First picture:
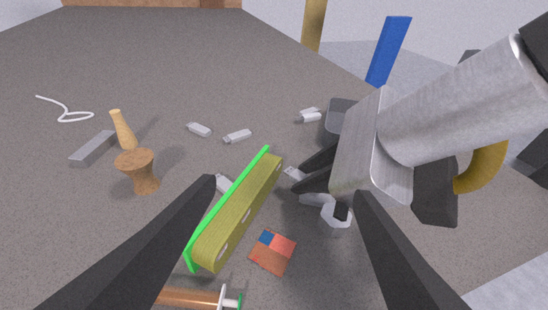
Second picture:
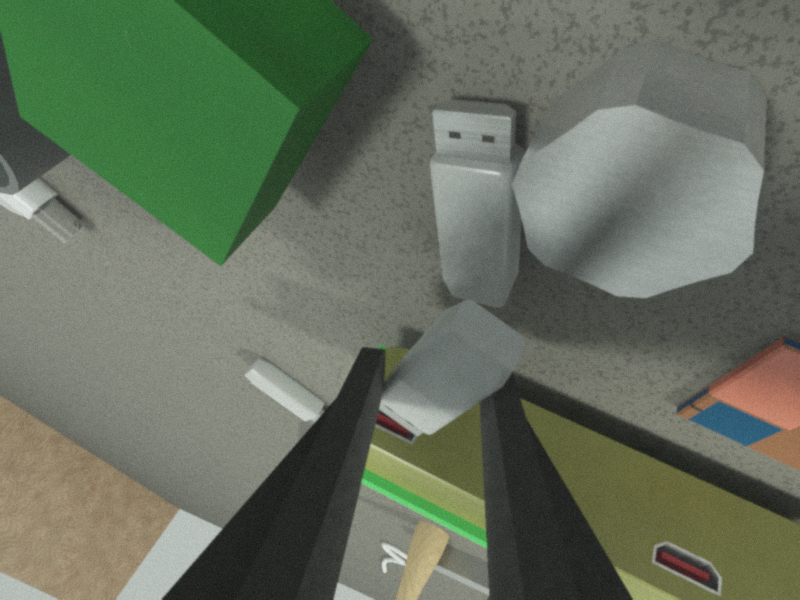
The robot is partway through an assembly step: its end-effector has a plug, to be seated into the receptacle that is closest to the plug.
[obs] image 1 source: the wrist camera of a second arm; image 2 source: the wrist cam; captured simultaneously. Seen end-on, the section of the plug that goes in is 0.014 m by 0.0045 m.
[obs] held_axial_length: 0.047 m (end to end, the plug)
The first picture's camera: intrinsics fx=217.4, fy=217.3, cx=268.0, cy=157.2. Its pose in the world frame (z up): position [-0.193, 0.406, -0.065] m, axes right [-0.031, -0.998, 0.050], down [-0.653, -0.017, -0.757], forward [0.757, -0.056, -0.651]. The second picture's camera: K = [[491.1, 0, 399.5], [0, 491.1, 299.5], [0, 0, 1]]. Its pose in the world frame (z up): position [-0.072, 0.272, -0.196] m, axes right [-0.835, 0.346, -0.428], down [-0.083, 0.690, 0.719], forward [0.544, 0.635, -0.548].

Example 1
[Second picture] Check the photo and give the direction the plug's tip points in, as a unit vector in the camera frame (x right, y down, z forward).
[-0.34, 0.49, 0.80]
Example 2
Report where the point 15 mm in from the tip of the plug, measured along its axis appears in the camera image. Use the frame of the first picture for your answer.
(296, 176)
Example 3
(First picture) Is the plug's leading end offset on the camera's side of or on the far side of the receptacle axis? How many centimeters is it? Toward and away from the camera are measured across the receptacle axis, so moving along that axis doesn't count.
0.23 cm to the camera's side
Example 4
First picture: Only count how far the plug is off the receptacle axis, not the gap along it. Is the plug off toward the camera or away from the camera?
toward the camera
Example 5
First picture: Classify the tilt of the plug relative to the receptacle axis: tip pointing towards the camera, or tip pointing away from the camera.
away
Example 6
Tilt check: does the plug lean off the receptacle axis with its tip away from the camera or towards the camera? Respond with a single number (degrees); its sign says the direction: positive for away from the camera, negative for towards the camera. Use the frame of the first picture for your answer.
9
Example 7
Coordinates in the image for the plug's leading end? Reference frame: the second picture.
(398, 413)
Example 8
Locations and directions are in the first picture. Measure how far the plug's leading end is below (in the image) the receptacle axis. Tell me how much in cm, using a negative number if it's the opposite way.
0.05
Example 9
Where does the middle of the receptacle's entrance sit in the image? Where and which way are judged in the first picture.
(278, 166)
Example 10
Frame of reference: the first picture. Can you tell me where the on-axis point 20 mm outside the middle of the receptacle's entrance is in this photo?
(294, 172)
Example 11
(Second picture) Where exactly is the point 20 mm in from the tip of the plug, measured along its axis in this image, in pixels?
(429, 386)
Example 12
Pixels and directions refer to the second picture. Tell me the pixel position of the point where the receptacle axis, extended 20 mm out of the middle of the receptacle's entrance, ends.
(395, 389)
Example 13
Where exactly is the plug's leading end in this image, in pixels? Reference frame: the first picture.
(286, 169)
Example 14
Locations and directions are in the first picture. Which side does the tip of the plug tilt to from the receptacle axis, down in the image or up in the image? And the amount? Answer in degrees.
13 deg up
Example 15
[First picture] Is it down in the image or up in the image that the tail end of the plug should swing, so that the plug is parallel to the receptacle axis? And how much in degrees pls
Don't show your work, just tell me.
13 deg up
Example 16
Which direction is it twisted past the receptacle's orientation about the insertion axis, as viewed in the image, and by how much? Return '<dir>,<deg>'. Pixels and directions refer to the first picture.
clockwise,3
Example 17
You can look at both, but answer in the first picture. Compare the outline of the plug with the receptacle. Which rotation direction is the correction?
Counterclockwise
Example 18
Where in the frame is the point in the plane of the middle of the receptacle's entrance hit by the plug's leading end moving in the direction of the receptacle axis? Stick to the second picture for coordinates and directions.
(395, 428)
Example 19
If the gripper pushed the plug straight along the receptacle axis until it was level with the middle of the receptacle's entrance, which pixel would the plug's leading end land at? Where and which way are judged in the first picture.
(278, 166)
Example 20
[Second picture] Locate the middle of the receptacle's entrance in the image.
(390, 420)
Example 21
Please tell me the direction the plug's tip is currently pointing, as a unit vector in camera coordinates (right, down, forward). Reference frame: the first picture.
[-0.75, -0.50, 0.44]
